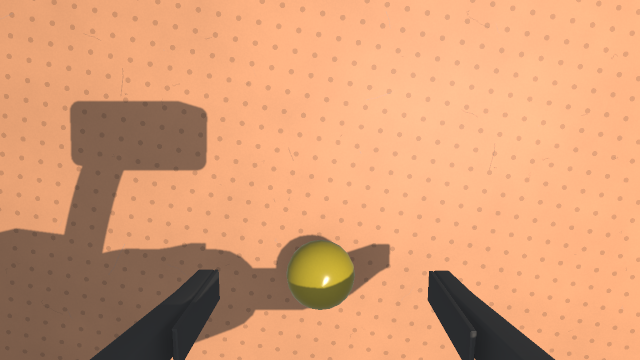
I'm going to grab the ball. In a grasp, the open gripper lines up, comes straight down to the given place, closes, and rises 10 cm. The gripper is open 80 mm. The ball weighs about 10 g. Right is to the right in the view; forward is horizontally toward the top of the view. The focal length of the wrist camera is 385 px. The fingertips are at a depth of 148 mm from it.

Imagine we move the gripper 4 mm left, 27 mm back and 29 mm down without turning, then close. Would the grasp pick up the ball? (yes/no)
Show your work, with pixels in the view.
Open fingertips: [229, 312] and [399, 313]
Their height above the table: 19 mm
Way in: clear.
The fingers overlap it by 7 mm from their tips.
They only catch its edge, so the first finger pushes it aside.
Answer: no

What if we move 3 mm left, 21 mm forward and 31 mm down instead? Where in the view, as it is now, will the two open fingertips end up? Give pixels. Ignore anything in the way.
[229, 212] and [405, 213]

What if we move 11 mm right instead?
[247, 284] and [456, 285]

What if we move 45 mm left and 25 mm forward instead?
[97, 219] and [310, 220]

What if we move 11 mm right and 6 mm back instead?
[249, 299] and [457, 300]

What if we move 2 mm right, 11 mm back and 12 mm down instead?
[234, 296] and [424, 297]
